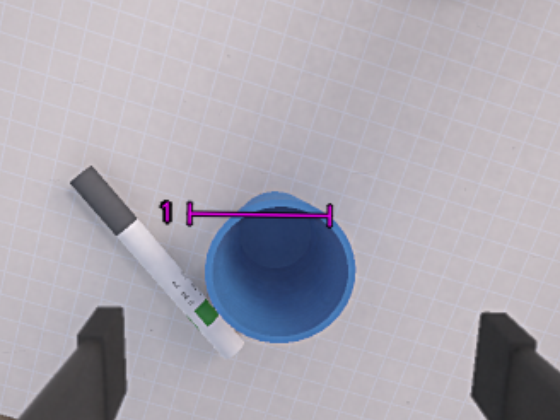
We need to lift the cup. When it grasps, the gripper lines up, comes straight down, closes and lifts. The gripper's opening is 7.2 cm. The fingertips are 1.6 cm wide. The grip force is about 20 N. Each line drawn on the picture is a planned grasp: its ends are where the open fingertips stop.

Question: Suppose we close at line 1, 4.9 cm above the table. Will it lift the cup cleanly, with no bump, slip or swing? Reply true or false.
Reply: false
